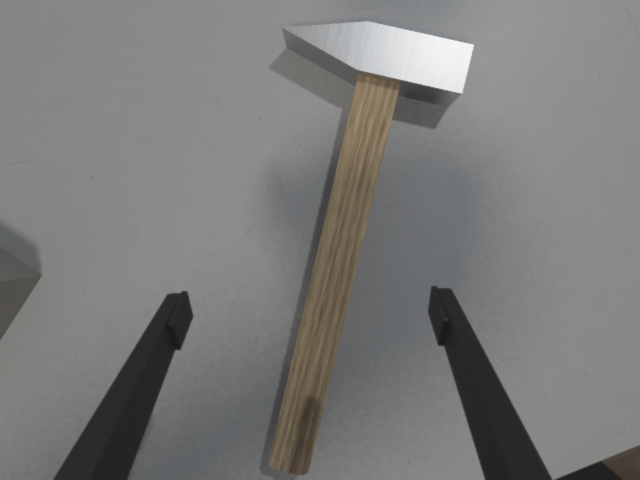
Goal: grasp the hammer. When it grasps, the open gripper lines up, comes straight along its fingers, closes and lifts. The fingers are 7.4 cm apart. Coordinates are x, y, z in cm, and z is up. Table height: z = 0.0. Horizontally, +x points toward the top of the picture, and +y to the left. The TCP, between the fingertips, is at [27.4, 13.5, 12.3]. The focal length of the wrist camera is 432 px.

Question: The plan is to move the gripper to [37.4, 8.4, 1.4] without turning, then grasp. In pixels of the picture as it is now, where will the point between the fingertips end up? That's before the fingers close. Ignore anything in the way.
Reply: [409, 87]

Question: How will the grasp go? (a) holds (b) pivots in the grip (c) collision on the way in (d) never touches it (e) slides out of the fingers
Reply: a
